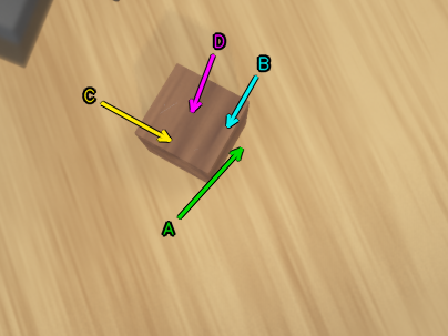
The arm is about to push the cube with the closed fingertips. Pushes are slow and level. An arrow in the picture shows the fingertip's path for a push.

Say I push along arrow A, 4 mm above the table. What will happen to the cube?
It slides, and turns counterclockwise by about 65° (seen from above).
